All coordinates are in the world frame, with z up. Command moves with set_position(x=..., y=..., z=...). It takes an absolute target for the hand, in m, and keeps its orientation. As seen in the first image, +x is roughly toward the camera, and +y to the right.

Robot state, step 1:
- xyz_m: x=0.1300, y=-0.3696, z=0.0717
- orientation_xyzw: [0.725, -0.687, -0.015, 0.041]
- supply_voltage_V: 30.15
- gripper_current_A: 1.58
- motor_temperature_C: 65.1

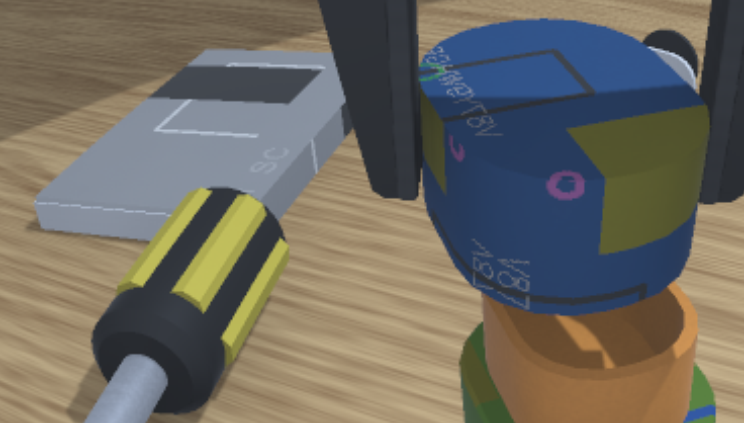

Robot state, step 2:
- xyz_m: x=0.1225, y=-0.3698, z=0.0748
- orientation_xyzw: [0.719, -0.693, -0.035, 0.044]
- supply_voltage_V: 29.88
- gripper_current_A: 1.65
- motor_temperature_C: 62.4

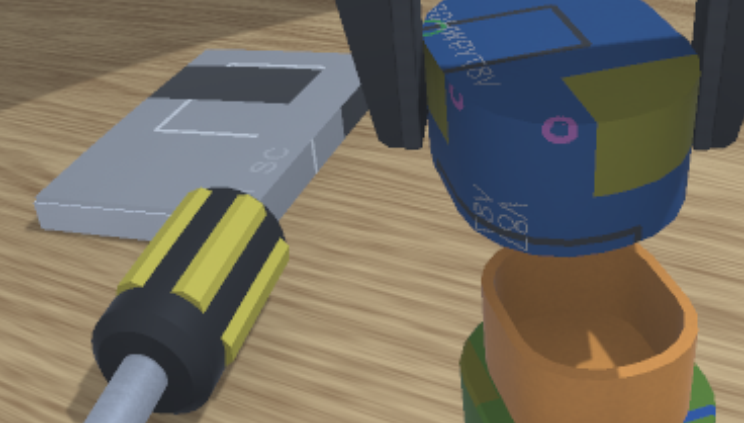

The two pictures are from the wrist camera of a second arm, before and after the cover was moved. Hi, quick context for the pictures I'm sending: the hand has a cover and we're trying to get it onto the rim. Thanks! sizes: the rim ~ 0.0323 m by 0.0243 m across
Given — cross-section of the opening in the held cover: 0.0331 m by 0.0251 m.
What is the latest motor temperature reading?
62.4 C
